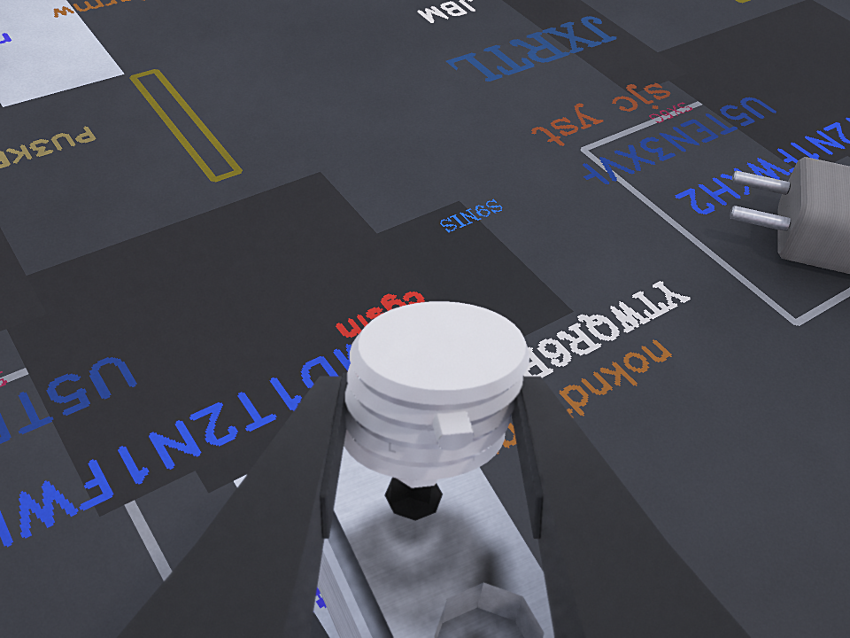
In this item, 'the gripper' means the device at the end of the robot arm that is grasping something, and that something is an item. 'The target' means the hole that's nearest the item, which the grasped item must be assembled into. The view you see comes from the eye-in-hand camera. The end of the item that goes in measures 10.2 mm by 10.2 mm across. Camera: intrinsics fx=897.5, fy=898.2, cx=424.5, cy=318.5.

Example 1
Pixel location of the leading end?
[417, 464]
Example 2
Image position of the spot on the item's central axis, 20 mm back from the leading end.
[432, 395]
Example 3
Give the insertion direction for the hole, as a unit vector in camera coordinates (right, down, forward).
[-0.07, 0.67, 0.74]
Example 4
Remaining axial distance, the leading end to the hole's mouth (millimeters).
10.4 mm
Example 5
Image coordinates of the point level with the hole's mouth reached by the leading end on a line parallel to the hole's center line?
[413, 494]
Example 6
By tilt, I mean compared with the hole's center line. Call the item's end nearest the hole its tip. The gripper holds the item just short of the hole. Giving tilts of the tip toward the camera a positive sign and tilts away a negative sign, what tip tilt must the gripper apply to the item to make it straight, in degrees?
-2°
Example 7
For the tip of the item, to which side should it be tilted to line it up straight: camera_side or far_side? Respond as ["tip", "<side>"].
["tip", "far_side"]
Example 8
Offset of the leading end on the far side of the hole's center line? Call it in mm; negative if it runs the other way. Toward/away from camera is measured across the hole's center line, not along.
0.0
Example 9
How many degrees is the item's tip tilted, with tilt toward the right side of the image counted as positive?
-3°
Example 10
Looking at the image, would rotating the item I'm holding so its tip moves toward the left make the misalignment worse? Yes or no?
Yes
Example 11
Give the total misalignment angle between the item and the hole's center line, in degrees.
4
